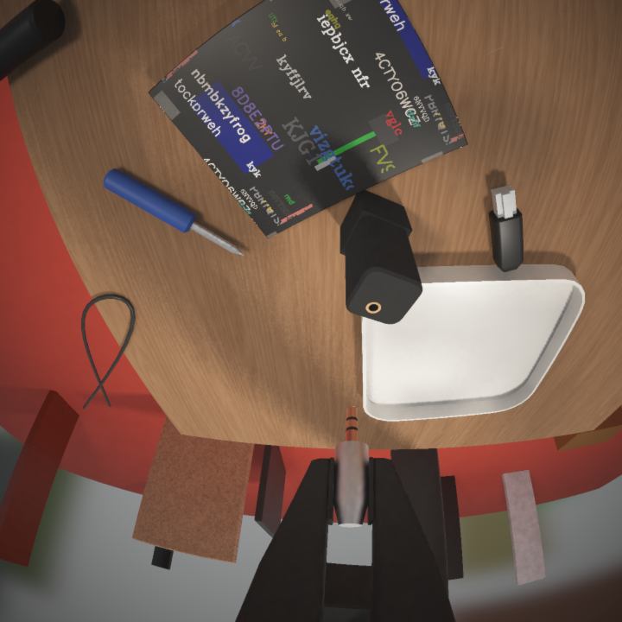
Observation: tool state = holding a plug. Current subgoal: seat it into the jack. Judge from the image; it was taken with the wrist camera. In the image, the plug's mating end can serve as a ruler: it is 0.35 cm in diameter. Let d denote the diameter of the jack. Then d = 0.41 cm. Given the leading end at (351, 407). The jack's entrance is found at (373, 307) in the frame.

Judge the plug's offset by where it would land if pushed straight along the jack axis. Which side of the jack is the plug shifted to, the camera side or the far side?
The far side, 2.2 mm.

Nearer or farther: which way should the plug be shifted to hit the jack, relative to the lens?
Nearer

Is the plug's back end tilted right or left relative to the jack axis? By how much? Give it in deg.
0 deg

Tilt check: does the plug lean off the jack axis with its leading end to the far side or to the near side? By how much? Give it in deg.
0 deg

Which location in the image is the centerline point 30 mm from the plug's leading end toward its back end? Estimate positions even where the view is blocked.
(351, 497)

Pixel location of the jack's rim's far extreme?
(373, 311)

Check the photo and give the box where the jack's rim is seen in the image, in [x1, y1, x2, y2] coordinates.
[368, 303, 378, 311]

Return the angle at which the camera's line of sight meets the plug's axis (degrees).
60 deg

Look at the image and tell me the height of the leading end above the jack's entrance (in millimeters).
43.4 mm

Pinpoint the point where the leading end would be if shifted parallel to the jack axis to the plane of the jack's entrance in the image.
(350, 313)

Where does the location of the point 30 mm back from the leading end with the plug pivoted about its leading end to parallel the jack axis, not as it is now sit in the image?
(350, 497)
